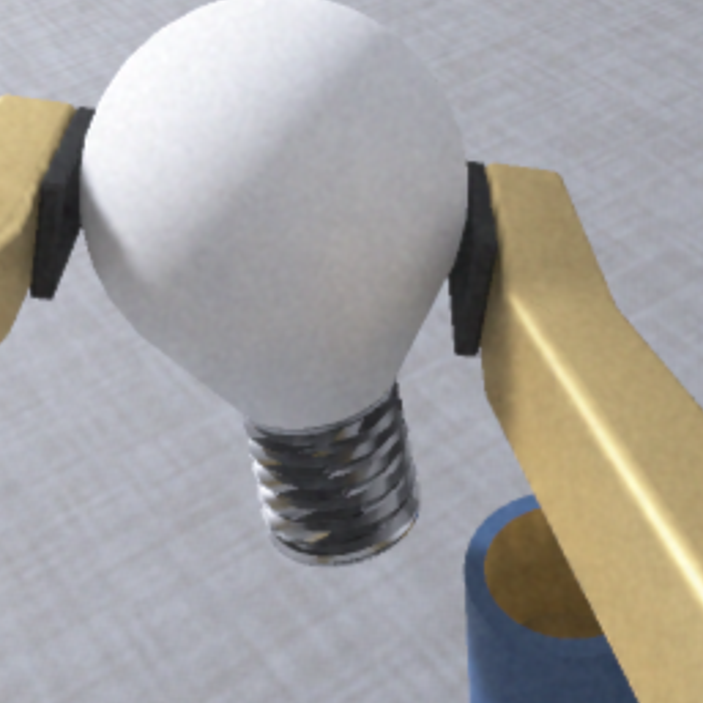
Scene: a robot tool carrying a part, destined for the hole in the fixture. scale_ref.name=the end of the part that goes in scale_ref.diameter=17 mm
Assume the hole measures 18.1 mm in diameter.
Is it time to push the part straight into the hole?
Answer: Not yet. Tilt the part's upper end 7 degrees to the right and 9 degrees nearer to the camera, pivoting on its lower end. Move the part 23.6 mm to the right. Then slide it straight in.
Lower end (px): (345, 517)
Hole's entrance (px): (568, 568)
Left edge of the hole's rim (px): (484, 571)
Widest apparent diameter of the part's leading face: 145 px
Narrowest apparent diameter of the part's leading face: 90 px
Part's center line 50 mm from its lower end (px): (253, 86)
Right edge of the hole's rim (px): (652, 566)
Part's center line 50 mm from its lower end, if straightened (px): (310, 117)
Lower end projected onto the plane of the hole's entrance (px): (350, 573)
